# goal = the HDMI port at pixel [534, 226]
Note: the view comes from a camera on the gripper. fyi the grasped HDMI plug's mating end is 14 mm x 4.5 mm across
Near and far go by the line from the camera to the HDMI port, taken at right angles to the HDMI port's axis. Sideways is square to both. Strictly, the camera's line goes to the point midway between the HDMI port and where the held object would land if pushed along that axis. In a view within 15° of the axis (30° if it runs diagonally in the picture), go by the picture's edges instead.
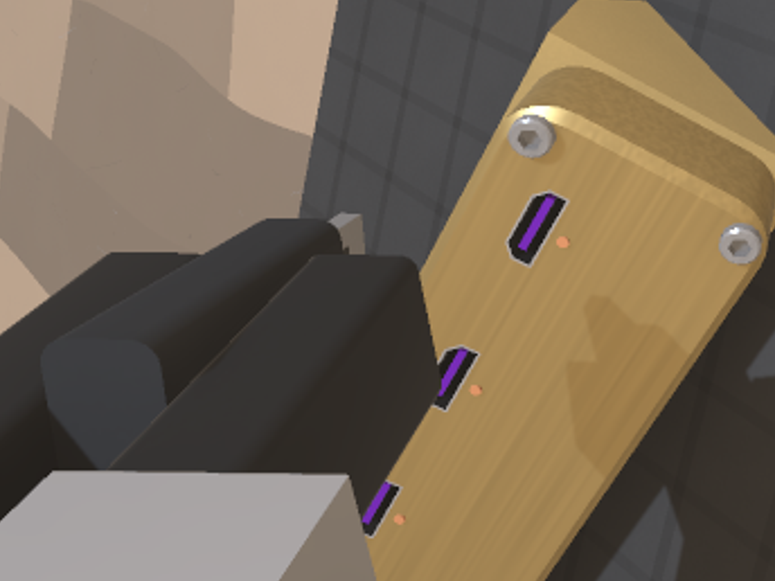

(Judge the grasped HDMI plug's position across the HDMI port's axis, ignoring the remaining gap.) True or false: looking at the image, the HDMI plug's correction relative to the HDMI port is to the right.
True

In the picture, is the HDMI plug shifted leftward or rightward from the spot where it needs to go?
It's shifted leftward.

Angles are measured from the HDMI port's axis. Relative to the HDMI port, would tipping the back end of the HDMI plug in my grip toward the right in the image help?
Yes

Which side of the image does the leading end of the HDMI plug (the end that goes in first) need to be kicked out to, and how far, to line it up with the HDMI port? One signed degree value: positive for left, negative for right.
7°

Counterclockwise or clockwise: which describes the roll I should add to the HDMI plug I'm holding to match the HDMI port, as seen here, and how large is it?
Clockwise, 31°.

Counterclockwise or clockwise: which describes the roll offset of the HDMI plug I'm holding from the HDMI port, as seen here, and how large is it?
Counterclockwise, 31°.

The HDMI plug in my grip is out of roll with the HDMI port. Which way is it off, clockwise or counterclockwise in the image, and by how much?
Counterclockwise, by 31°.

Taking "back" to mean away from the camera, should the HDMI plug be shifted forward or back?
back

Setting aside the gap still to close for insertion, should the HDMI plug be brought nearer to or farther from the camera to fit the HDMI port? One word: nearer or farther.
farther

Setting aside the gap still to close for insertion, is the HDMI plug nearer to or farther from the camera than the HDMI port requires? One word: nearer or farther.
nearer

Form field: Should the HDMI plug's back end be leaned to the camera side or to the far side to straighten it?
The back end should be leaned 8° to the far side.
